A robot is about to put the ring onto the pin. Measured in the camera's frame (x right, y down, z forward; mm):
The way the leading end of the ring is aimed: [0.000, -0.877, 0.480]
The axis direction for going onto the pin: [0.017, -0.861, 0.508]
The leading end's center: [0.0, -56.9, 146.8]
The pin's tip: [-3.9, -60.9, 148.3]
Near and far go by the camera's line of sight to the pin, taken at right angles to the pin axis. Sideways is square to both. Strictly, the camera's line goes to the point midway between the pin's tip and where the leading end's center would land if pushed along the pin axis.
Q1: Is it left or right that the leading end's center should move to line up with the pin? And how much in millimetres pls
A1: 4 mm left
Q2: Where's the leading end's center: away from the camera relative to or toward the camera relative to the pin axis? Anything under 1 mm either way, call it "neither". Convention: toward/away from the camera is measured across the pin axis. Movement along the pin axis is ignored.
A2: neither
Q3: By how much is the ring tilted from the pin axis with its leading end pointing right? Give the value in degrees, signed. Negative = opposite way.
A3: -1.1
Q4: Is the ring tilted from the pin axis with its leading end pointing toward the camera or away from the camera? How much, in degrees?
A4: 1.8° toward
